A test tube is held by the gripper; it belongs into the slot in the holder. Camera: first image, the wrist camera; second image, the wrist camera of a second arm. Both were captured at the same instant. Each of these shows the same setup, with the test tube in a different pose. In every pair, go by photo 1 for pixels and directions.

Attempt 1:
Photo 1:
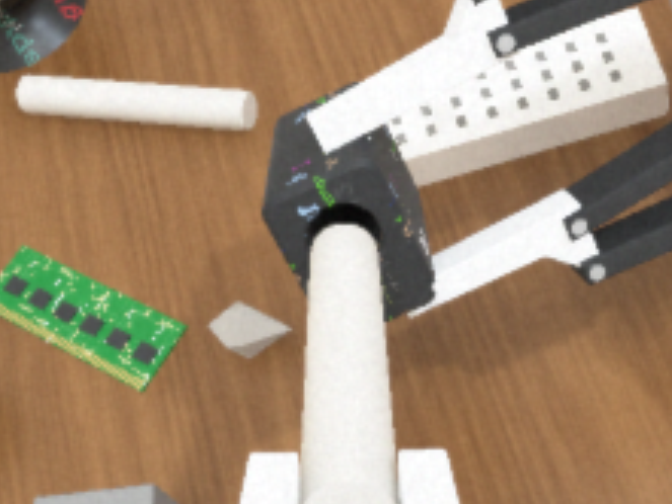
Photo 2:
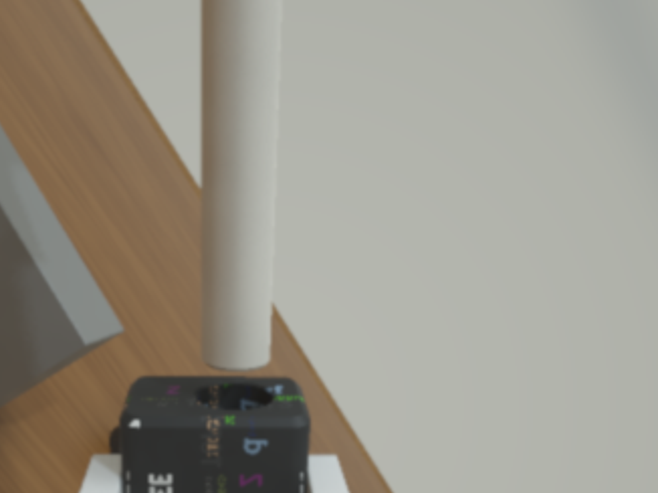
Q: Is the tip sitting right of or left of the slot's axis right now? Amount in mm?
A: 0.0 mm
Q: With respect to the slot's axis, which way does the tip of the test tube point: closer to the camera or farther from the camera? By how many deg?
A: 0°
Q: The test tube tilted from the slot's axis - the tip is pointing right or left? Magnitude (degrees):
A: 0°
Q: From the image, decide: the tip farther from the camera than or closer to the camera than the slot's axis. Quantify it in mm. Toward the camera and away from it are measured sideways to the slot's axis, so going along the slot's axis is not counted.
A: 0.0 mm
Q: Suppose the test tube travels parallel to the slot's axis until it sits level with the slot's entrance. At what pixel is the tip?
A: (344, 240)
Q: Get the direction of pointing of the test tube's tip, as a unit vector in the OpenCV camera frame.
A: [-0.05, -0.50, 0.87]

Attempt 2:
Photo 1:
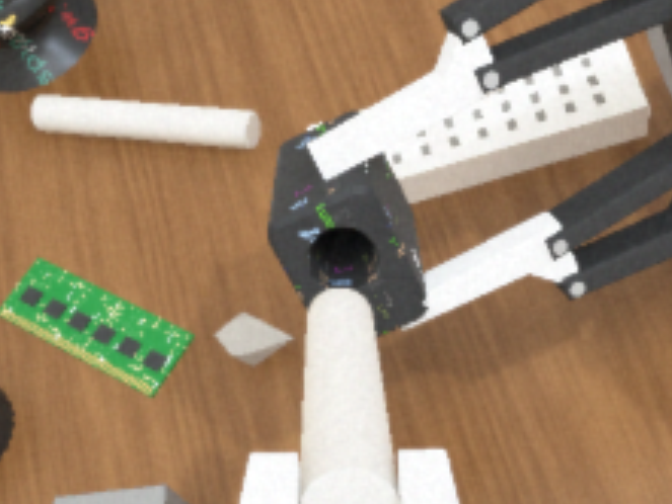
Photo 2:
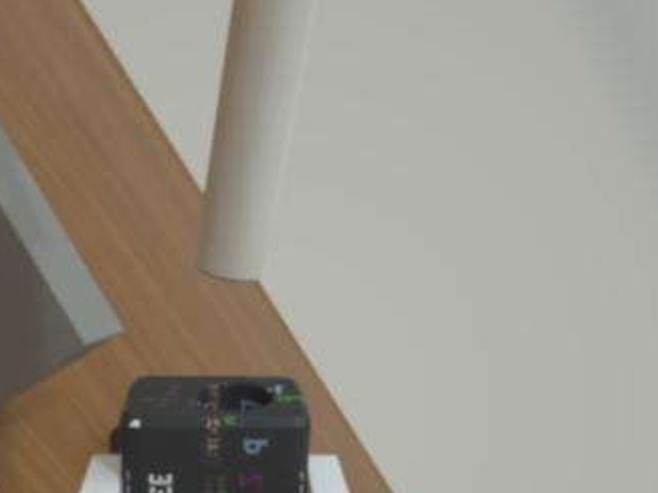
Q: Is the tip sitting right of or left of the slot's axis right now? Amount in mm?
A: Left, 0.9 mm
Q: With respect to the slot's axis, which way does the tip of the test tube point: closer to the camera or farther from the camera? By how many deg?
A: Farther, 10°
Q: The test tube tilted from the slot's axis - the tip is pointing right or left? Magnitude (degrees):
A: Left, 1°
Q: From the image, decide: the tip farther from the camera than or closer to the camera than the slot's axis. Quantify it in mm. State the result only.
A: Farther, 2.6 mm
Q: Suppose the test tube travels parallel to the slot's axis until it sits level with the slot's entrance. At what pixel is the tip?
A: (339, 269)
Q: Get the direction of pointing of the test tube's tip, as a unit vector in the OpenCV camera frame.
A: [-0.07, -0.34, 0.94]

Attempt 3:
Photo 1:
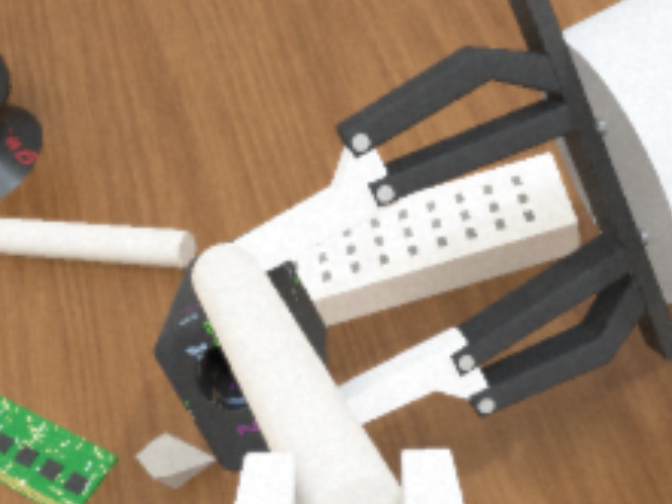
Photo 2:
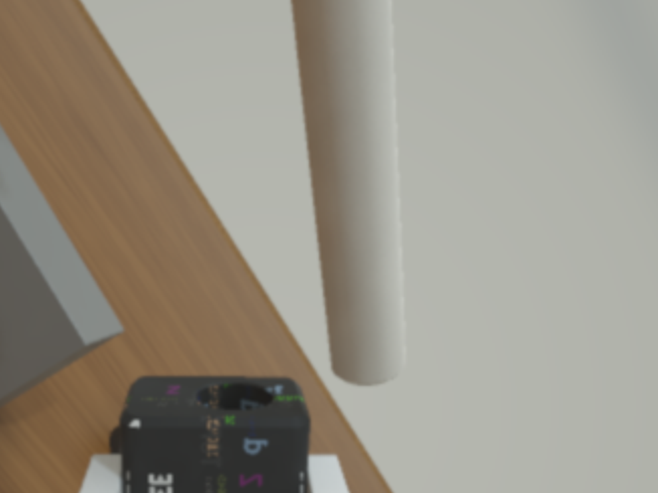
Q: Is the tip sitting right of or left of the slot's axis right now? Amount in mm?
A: Left, 8.1 mm
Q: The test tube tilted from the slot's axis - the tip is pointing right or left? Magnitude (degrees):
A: Left, 17°
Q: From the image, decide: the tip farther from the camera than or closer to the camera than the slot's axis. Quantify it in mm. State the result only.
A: Closer, 31.6 mm
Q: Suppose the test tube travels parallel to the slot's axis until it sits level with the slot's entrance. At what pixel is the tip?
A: (229, 258)
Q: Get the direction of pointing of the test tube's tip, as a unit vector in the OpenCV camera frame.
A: [-0.34, -0.44, 0.83]
